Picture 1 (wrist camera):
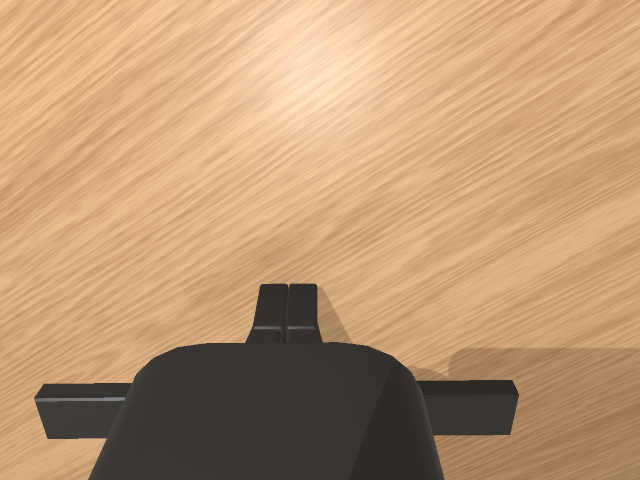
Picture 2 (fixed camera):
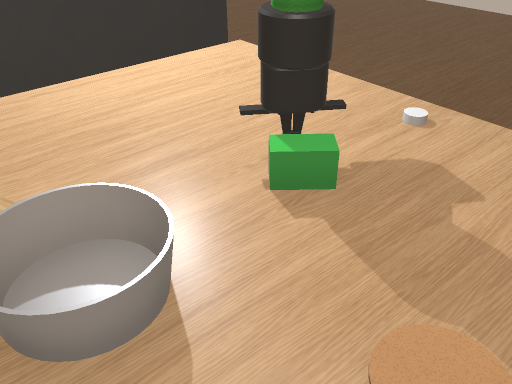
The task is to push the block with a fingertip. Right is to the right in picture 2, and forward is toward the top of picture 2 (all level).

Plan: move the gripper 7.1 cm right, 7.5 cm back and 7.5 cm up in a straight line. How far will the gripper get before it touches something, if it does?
About 5.3 cm
